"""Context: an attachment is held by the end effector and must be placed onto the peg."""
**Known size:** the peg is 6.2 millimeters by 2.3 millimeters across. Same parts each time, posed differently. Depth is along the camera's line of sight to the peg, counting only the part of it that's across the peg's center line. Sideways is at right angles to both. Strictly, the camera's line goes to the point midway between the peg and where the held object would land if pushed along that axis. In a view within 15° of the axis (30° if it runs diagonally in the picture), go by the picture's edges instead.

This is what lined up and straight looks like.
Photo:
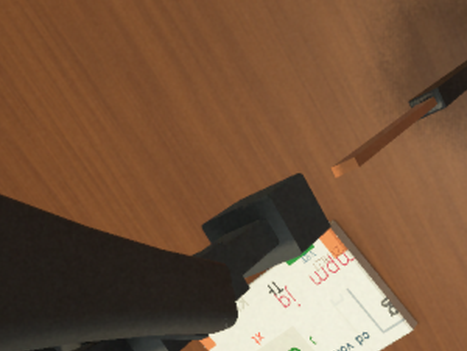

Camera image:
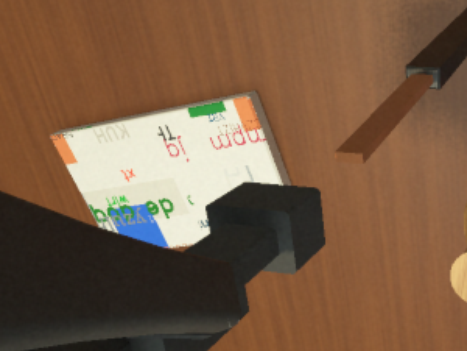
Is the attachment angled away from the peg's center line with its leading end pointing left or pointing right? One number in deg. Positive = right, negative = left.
2
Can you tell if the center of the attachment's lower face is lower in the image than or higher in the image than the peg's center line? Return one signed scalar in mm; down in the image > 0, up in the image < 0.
-0.3
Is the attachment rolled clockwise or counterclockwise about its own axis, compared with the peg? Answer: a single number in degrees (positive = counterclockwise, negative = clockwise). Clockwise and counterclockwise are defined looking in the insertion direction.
0
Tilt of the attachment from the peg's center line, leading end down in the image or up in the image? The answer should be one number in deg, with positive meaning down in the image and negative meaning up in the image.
5
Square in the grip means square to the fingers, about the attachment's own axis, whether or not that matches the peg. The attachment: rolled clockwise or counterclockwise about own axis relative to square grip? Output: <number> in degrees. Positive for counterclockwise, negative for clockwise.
-26
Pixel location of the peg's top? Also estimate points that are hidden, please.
[348, 158]
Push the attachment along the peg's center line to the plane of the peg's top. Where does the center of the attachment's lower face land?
[340, 155]

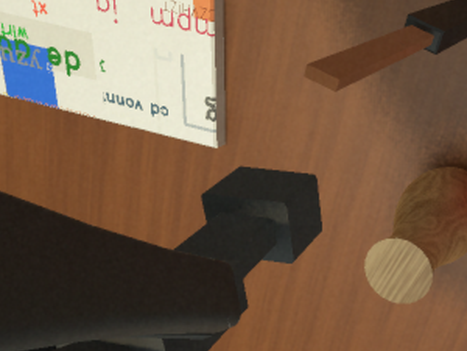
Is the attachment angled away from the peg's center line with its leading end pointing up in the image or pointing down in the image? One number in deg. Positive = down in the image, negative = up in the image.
-4
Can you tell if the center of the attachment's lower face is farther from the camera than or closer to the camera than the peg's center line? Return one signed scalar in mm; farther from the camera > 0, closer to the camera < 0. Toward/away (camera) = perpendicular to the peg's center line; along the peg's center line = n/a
13.6
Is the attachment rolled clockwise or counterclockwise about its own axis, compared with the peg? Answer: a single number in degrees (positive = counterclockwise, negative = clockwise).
20
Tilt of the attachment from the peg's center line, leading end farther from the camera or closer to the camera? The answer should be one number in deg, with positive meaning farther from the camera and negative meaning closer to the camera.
-2
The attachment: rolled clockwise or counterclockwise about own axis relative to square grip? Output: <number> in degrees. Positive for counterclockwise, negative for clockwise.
-27
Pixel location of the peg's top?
[321, 78]
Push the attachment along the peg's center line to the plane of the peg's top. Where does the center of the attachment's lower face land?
[305, 181]

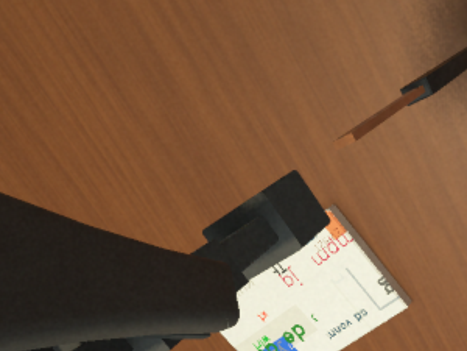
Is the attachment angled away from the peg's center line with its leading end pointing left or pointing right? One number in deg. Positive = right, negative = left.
0
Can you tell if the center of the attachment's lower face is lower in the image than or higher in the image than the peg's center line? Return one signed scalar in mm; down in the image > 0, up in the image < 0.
-2.5
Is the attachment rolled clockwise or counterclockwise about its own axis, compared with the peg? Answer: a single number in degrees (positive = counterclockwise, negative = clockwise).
7
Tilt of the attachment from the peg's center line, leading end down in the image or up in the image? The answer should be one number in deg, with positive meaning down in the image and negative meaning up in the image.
0
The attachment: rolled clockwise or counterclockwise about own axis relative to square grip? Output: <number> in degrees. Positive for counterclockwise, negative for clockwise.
7
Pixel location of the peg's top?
[343, 141]
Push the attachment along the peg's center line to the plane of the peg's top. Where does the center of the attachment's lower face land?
[387, 134]

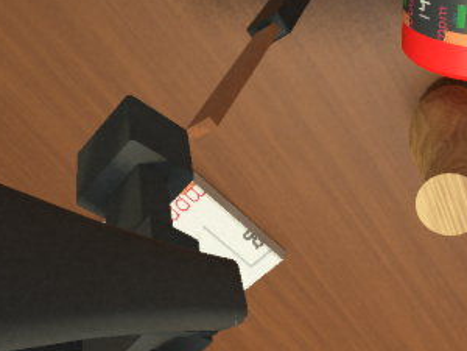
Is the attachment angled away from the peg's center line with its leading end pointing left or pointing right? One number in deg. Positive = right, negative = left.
-18
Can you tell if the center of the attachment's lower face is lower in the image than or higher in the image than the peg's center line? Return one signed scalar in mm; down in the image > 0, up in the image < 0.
-6.6
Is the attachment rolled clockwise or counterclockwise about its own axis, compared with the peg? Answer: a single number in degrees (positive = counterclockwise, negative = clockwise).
13
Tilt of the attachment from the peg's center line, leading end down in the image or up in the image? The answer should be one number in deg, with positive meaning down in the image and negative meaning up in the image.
-11
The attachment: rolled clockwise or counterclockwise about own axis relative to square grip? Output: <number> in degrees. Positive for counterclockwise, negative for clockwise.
8
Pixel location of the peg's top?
[201, 128]
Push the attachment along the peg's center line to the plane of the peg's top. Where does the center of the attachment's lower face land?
[173, 94]

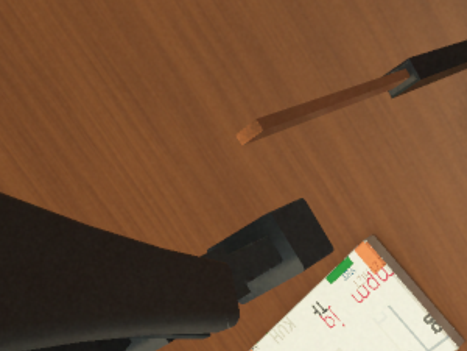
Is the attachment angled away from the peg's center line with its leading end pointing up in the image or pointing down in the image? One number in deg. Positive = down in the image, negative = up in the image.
2
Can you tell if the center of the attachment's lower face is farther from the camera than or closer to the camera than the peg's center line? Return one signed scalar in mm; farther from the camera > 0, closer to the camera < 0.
-2.8
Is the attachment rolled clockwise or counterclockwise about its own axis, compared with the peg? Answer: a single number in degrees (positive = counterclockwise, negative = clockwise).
0
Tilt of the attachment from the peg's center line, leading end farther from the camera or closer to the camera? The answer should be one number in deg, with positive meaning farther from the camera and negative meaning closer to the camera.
10
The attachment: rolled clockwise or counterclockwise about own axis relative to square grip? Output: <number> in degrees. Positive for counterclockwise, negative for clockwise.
6
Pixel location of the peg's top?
[249, 132]
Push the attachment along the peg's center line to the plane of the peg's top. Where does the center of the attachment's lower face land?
[311, 228]

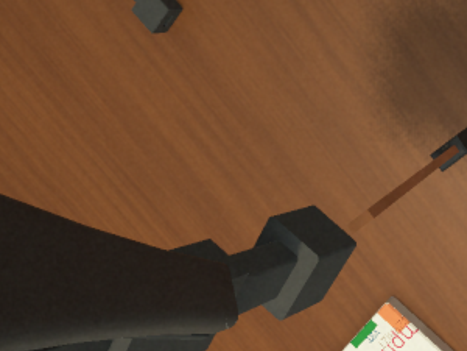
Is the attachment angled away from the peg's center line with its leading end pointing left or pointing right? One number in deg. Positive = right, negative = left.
6
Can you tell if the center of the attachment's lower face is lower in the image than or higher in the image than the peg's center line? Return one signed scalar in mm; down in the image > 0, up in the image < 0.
0.0
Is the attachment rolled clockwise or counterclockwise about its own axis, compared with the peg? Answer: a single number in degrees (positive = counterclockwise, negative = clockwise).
19
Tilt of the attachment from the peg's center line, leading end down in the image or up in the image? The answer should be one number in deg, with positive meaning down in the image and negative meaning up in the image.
7
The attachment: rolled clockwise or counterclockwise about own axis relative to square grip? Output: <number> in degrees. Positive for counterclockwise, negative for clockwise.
31
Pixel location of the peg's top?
[359, 221]
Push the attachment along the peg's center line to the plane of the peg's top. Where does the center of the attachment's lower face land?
[360, 221]

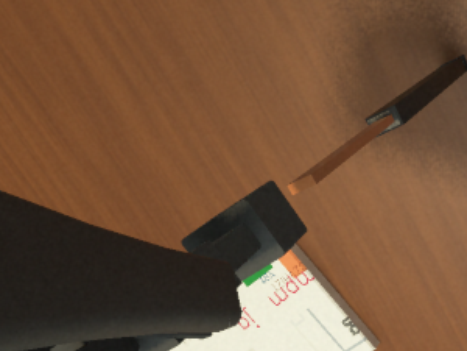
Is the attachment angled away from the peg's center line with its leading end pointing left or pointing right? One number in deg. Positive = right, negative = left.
-4
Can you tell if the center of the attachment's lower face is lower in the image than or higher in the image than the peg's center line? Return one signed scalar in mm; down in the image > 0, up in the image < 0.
0.6
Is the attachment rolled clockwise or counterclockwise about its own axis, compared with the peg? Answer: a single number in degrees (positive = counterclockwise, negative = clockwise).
6
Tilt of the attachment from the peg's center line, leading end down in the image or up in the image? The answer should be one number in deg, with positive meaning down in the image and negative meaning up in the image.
2
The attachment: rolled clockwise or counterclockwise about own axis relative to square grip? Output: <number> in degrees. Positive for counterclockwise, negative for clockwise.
6
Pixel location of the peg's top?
[301, 184]
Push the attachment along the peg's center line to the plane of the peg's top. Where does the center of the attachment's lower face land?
[306, 187]
